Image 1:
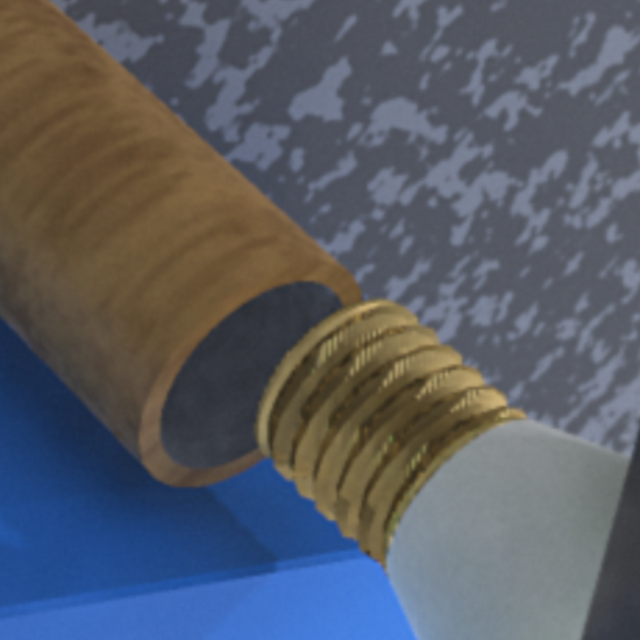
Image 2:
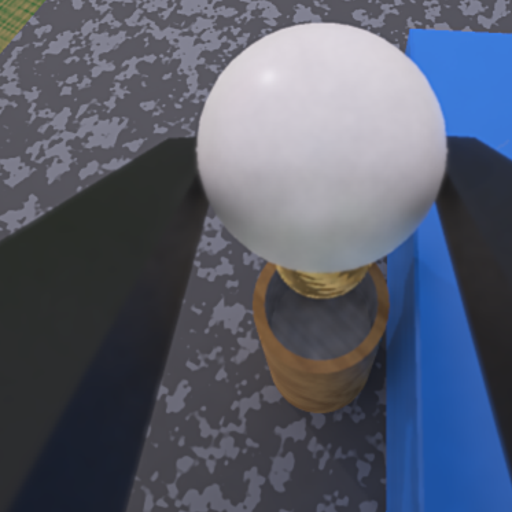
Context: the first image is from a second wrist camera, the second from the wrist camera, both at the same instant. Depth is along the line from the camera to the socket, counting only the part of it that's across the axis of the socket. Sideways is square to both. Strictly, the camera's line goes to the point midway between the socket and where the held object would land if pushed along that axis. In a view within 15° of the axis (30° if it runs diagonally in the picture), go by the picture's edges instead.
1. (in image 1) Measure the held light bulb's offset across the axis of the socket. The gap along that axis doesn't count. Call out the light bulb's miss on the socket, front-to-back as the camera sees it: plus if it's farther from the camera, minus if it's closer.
+6.9 mm
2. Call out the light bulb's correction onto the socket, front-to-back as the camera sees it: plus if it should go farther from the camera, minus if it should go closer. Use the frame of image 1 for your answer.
-6.9 mm
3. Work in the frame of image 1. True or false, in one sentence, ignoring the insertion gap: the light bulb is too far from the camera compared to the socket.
True, it is too far from the camera.
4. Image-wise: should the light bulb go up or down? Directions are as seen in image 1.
Down
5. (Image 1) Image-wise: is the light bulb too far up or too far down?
Too far up
